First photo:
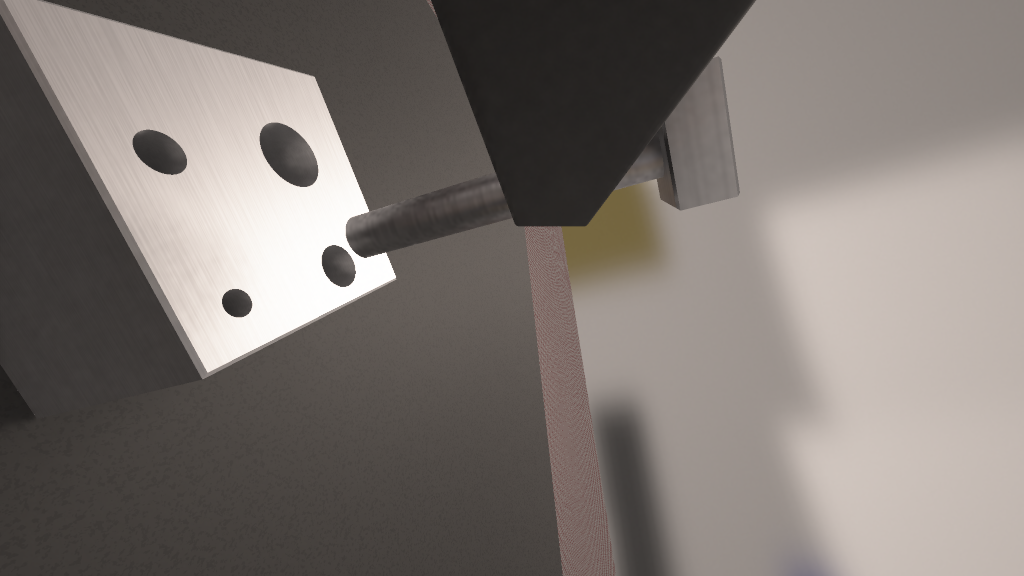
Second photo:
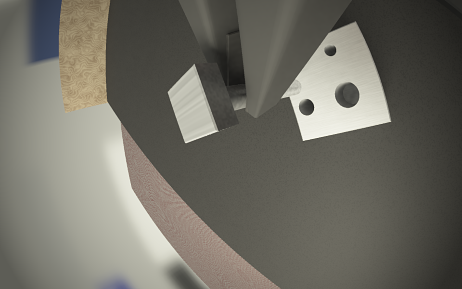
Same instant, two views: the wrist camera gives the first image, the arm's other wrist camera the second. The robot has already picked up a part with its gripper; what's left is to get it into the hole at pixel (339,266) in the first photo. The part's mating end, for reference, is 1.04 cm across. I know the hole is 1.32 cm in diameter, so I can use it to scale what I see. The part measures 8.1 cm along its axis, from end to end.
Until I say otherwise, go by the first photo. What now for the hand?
Tilt the part's rear end 3° up in the image and 2° closer to the camera, pivoting on its leading end. Shift the part 5.4 mm down in the image and 14.6 mm farther from the camera. Then slide it straight in.
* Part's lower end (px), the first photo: (358, 237)
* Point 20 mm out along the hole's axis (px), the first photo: (392, 248)
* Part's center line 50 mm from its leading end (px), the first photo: (554, 180)
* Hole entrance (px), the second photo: (306, 107)
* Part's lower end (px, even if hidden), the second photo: (294, 87)
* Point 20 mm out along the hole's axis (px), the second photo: (296, 110)
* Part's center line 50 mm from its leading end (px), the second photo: (246, 95)
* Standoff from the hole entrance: 22.1 mm
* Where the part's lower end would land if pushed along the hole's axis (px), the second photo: (306, 86)
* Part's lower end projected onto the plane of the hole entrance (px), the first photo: (294, 260)
